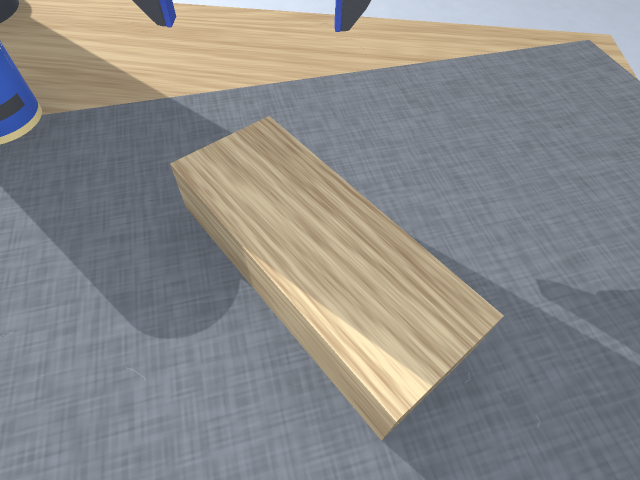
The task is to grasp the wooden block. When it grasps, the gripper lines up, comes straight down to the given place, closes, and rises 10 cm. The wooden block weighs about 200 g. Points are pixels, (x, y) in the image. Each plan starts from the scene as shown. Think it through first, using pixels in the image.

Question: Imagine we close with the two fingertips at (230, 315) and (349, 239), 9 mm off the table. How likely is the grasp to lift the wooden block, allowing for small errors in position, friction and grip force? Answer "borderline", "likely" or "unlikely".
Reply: Way in: a finger hits the wooden block at (351, 201).
Answer: unlikely

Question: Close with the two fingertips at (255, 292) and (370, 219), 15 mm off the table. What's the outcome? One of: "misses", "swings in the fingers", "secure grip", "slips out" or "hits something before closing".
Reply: Way in: clear.
The fingers overlap it by 19 mm from their tips.
Width at the pads: 61 mm
Once gripped, the pads press on it head-on.
Weight: about 200 g
Center of mass: (316, 251), 0 mm horizontally from the middle of where it's gripped
The pads can hold that.
Answer: secure grip

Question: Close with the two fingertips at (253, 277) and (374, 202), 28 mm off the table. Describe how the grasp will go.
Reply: Way in: clear.
The fingers overlap it by 6 mm from their tips.
Width at the pads: 61 mm
Once gripped, the pads press on it head-on.
Weight: about 200 g
Center of mass: (316, 251), 1 mm horizontally from the middle of where it's gripped
The pads can hold that.
Answer: It's held firmly, and lifts cleanly.
